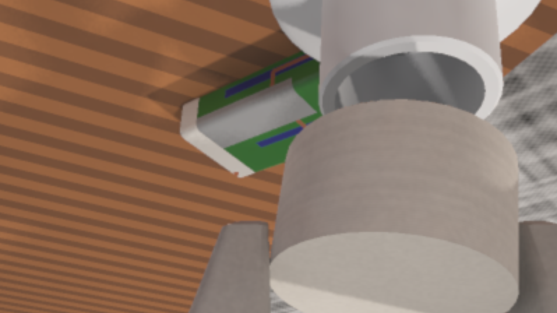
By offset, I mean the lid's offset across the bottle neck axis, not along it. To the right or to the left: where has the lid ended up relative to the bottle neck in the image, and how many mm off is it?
To the left, 1.7 mm
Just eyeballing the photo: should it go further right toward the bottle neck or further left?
It should go further right.
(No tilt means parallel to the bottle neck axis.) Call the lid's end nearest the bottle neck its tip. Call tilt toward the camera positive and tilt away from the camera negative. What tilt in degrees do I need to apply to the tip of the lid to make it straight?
+3.3°
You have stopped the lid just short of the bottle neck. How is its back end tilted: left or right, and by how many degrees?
Left, 4.6°
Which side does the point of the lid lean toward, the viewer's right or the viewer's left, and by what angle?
The viewer's right, 4.6°
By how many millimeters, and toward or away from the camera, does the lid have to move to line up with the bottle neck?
1.1 mm away from the camera.
